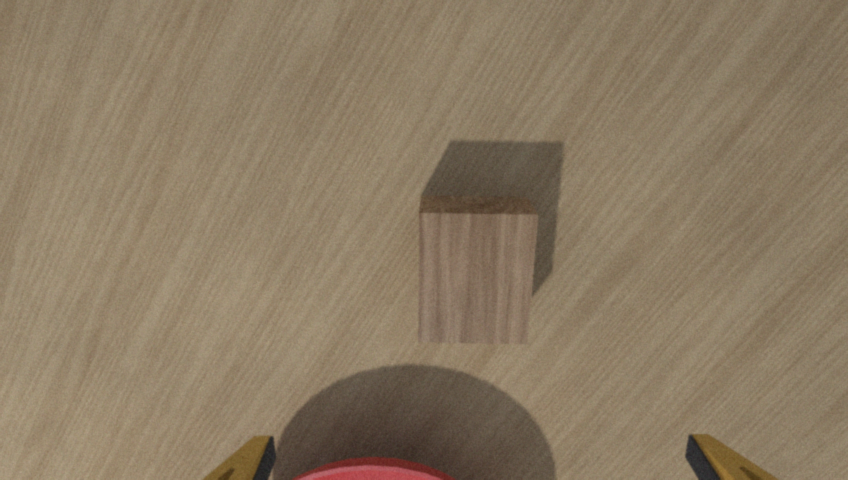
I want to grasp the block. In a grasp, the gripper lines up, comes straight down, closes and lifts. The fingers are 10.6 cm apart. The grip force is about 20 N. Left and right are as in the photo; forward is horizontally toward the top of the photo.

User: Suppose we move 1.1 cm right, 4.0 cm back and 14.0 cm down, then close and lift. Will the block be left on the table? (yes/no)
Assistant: no

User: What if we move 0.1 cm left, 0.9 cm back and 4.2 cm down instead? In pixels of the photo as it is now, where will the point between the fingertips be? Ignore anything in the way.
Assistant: (466, 382)

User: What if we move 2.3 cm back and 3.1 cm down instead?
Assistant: (469, 437)

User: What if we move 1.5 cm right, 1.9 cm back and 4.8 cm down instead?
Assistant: (509, 396)

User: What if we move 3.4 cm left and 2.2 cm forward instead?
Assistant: (342, 372)

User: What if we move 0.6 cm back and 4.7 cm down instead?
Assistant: (467, 366)

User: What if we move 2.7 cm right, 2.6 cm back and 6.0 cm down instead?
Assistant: (535, 395)

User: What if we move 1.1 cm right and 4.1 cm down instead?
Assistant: (502, 360)
